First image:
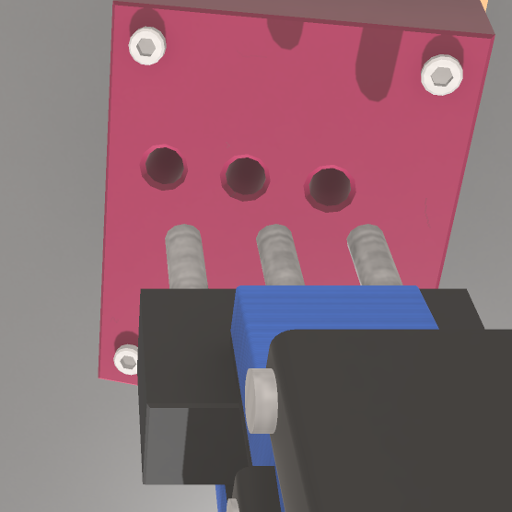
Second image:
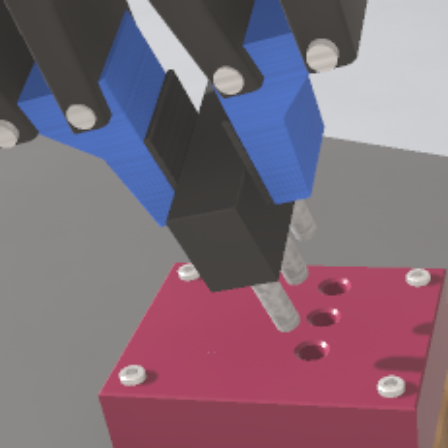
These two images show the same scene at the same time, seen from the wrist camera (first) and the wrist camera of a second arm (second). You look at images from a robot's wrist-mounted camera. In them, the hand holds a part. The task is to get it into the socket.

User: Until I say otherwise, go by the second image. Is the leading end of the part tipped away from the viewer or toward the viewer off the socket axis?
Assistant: Away

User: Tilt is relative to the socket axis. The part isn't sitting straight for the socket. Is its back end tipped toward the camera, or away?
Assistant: Toward

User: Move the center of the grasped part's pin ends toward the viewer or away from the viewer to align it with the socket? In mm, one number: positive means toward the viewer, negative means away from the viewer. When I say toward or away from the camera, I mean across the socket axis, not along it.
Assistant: -5.0

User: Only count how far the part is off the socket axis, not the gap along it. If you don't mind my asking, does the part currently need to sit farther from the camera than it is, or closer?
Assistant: farther

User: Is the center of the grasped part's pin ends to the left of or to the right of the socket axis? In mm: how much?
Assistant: Left, 4.2 mm

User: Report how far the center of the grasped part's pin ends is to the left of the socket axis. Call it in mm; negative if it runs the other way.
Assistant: 4.2

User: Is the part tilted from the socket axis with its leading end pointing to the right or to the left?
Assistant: Right

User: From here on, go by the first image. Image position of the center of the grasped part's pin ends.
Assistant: [274, 238]

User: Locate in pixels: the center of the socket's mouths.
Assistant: [244, 178]

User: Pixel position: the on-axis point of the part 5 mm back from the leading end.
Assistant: [279, 262]

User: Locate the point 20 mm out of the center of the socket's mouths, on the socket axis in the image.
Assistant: [223, 233]

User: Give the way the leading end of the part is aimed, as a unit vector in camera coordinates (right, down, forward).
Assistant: [0.00, -0.64, 0.77]

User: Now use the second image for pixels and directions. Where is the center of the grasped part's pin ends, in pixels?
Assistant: [297, 276]

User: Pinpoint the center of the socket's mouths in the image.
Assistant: [323, 317]

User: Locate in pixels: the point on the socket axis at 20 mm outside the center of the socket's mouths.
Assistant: [313, 231]

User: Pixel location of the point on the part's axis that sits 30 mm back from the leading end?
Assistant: [232, 161]

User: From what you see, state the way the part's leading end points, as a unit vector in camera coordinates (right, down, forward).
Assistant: [0.35, 0.55, 0.76]

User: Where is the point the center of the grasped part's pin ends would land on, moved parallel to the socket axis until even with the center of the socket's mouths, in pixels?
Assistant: [305, 332]

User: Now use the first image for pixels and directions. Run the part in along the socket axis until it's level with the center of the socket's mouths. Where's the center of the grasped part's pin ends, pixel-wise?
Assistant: [283, 200]
